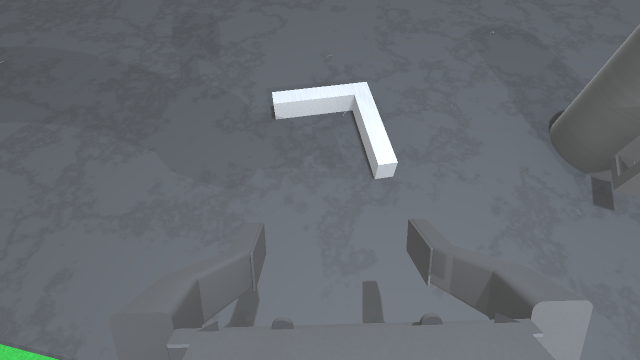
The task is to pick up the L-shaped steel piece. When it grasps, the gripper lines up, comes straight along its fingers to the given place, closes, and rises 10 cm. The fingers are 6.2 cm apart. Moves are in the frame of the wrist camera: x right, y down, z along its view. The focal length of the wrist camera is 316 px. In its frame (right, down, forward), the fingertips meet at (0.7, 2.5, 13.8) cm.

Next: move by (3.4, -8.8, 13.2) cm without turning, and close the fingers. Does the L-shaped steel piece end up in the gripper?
Yes.

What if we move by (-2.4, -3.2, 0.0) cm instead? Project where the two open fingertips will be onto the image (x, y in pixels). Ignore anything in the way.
(209, 163) and (351, 160)

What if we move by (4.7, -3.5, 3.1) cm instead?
(364, 161) and (479, 159)

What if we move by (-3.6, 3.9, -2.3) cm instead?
(154, 357) and (326, 352)

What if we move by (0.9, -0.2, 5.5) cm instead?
(295, 218) and (396, 216)

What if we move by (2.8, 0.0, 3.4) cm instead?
(327, 226) and (441, 223)

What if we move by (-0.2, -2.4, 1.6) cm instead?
(267, 182) and (395, 179)
